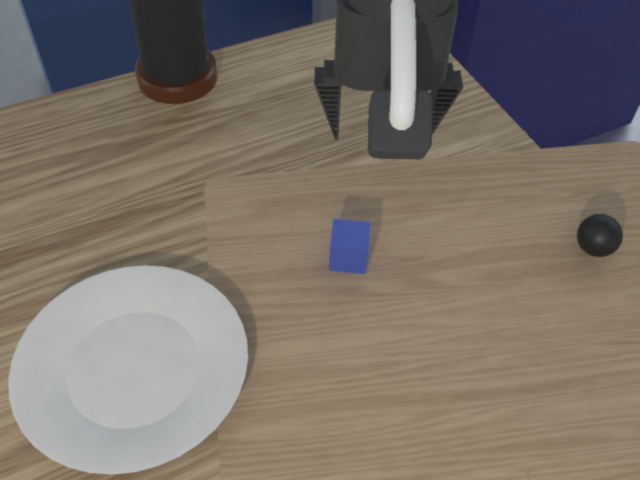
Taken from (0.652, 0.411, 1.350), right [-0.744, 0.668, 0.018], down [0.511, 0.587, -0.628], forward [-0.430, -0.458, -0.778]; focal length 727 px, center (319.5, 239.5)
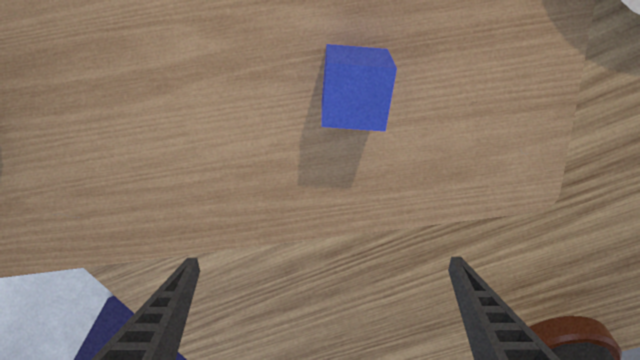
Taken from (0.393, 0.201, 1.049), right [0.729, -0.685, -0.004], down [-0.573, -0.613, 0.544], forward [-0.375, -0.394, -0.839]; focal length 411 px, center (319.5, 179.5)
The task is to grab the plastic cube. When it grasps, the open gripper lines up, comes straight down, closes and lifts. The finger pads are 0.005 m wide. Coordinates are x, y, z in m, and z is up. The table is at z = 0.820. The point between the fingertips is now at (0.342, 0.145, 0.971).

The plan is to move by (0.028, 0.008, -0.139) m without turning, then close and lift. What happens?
The fingers miss it, and close on air.

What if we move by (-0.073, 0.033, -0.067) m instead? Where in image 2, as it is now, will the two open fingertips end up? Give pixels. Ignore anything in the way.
(72, 196) and (222, 196)

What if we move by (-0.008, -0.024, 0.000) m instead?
(247, 322) and (471, 322)
